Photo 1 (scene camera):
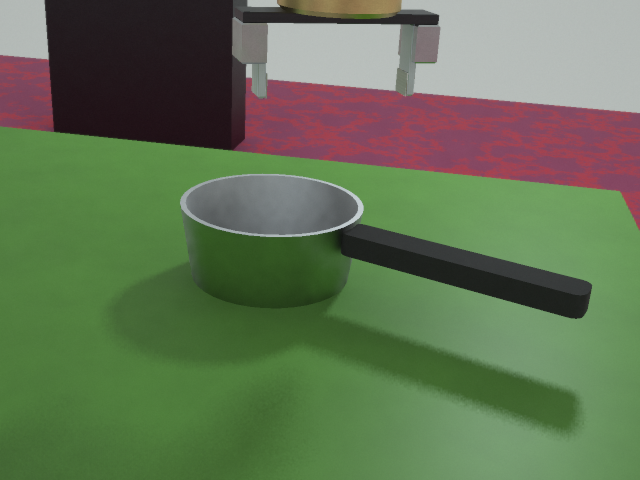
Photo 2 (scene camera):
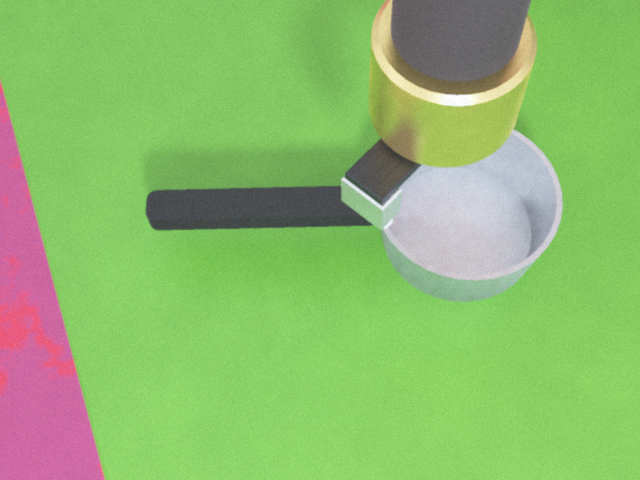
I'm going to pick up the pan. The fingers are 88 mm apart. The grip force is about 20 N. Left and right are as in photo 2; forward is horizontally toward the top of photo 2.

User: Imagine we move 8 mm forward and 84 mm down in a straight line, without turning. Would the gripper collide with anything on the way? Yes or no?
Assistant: No
